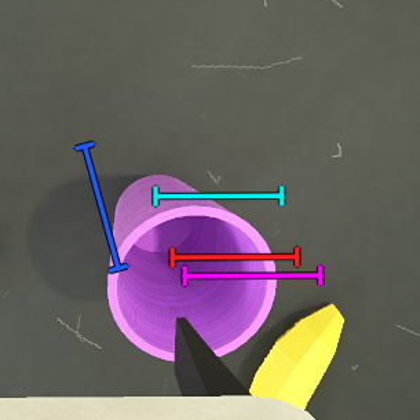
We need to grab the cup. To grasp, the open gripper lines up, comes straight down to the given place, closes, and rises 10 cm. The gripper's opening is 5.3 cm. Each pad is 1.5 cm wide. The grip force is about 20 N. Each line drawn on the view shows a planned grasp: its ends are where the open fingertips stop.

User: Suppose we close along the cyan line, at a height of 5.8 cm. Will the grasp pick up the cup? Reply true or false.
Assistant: false
